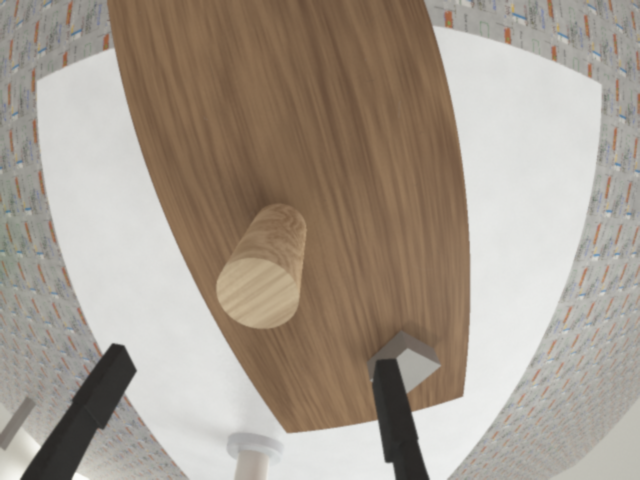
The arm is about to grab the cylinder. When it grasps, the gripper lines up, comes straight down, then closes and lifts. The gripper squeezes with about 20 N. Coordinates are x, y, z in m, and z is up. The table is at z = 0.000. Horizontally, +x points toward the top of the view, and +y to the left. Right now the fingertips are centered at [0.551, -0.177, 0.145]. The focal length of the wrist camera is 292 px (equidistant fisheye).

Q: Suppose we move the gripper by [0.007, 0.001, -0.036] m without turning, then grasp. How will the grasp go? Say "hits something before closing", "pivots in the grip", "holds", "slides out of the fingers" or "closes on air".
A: closes on air

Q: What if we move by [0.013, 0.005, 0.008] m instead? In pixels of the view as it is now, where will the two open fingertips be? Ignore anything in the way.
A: [105, 346] and [366, 366]

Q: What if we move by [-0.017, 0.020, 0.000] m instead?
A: [113, 375] and [322, 399]

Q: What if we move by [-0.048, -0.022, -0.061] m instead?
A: [225, 350] and [384, 351]

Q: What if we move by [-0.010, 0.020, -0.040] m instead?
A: [141, 320] and [321, 329]

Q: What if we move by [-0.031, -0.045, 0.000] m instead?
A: [235, 413] and [454, 404]

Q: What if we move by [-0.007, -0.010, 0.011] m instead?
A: [144, 390] and [399, 403]

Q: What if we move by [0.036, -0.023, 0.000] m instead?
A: [148, 297] and [448, 297]

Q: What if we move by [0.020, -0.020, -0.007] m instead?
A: [160, 320] and [426, 322]
